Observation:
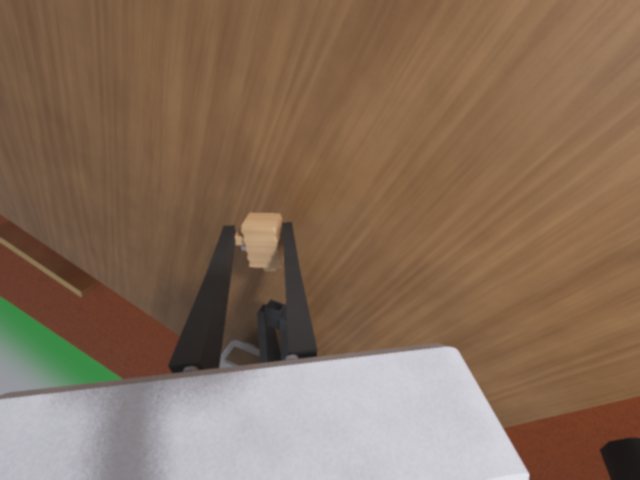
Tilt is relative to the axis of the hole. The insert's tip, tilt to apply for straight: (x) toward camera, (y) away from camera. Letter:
y

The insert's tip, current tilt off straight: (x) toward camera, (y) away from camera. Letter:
x

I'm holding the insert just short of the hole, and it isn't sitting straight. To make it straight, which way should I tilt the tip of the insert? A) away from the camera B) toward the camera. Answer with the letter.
A

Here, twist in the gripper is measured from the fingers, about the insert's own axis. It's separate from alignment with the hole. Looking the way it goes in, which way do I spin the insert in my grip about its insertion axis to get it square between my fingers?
Counterclockwise

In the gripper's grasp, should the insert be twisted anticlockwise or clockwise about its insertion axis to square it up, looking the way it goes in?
Anticlockwise

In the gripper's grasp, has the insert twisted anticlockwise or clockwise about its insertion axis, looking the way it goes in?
Clockwise

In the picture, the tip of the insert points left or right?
right

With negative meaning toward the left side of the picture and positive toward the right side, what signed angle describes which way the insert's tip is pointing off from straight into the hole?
+3°

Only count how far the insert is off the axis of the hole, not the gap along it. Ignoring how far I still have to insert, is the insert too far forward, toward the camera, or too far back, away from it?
It's too far back.

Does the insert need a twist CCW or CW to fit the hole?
It needs a 16° twist CW.

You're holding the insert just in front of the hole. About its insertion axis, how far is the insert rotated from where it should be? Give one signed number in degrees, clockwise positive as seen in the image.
-16°

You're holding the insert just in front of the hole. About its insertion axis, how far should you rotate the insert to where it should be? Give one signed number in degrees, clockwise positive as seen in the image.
+16°
